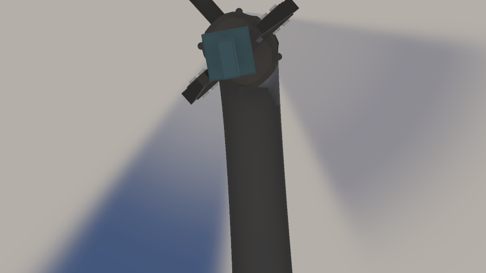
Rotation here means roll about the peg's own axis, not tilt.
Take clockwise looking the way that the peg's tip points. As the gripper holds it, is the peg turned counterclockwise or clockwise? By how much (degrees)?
32° counterclockwise

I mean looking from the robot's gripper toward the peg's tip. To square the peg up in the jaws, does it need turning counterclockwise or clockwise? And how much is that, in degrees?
32° clockwise

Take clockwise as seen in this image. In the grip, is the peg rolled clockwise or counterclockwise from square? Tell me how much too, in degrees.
32° clockwise
